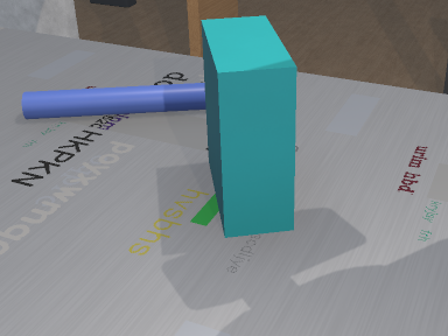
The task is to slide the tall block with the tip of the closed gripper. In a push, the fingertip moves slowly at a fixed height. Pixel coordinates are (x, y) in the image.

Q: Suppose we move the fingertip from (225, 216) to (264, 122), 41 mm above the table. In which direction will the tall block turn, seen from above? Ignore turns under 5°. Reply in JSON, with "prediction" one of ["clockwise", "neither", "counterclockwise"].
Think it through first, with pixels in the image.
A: In the image, it goes mostly up.
The center of mass is at (246, 121). Projected to the push's height, it's at (245, 116).
The push's line passes right of the center of mass.
Pushing up, right of the center of mass, turns it counterclockwise.
Answer: {"prediction": "counterclockwise"}
